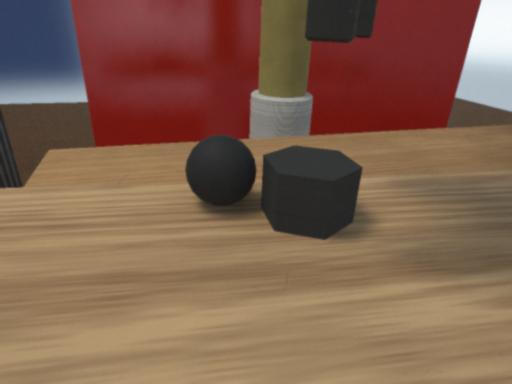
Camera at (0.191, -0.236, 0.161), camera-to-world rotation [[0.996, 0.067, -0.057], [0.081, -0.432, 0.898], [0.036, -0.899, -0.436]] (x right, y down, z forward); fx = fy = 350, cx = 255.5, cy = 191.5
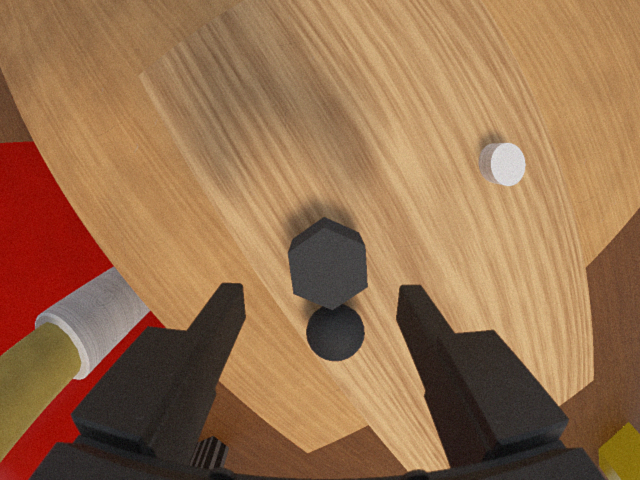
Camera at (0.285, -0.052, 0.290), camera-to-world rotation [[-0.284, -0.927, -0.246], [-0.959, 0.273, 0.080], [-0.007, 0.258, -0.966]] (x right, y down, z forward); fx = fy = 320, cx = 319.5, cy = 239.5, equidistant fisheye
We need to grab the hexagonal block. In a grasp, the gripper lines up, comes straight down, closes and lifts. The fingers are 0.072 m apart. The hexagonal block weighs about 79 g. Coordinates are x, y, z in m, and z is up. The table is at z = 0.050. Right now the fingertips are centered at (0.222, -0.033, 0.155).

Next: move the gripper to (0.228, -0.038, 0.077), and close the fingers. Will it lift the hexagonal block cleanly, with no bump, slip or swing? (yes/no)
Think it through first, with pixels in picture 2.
Open fingertips: (274, 242) and (378, 243)
Their height above the table: 0.027 m
Way in: clear.
The fingers overlap it by 0.010 m from their tips.
Width at the pads: 0.052 m
Once gripped, the pads press on it head-on.
Weight: about 79 g
Center of mass: (328, 261), 0.016 m horizontally from the middle of where it's gripped
The pads can hold that.
Answer: yes

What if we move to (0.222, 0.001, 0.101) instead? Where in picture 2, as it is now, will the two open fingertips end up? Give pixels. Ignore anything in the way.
(216, 277) and (326, 279)

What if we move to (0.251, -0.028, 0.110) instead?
(237, 226) and (360, 227)

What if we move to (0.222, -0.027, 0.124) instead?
(247, 279) and (374, 281)

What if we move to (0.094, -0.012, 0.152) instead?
(292, 461) and (395, 458)

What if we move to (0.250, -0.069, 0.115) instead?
(304, 208) and (429, 210)

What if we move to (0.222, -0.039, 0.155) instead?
(257, 297) and (409, 298)

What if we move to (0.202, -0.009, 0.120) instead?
(234, 313) and (353, 316)

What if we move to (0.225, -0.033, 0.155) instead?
(243, 295) and (395, 296)
